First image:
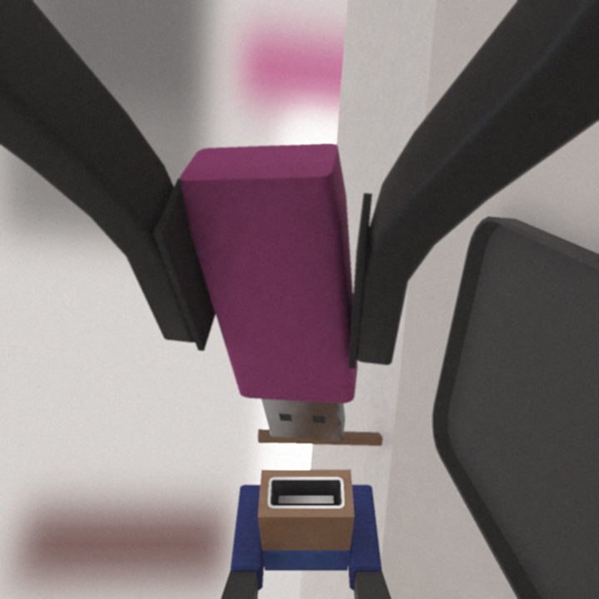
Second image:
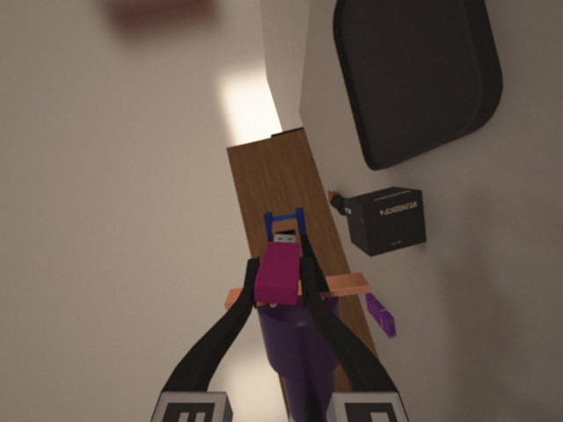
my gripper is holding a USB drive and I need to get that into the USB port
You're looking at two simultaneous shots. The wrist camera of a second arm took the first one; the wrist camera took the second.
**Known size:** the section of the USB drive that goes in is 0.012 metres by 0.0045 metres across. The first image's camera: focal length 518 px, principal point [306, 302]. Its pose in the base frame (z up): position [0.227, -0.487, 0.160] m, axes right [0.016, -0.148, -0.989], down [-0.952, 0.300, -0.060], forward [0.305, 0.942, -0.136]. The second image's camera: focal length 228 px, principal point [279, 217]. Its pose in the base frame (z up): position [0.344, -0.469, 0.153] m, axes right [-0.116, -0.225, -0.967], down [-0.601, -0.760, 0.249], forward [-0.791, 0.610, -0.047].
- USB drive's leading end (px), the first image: [308, 428]
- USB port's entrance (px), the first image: [306, 492]
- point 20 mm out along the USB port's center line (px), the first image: [306, 425]
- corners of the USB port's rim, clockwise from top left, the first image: [271, 479], [340, 479], [342, 505], [270, 505]
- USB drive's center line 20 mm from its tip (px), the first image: [292, 343]
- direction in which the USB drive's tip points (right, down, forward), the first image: [0.11, 0.75, 0.65]
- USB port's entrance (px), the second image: [285, 234]
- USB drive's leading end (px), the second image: [286, 237]
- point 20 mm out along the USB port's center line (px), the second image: [286, 250]
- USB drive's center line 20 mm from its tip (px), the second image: [282, 256]
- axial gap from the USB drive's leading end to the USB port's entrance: 13.2 mm
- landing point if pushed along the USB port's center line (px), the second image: [285, 228]
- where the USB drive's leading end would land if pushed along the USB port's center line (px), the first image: [308, 470]
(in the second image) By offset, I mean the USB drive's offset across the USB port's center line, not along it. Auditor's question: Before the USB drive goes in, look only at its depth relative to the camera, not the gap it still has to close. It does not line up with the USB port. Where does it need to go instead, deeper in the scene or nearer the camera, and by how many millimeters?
Deeper in the scene, 4.2 mm
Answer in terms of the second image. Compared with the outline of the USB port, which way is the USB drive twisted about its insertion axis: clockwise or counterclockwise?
It's twisted clockwise.
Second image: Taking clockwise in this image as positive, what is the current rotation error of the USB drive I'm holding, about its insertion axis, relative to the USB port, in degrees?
+8.8°
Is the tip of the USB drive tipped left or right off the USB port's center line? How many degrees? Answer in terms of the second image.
6.4 degrees right
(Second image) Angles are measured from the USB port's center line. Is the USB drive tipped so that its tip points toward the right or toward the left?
Its tip points toward the right.
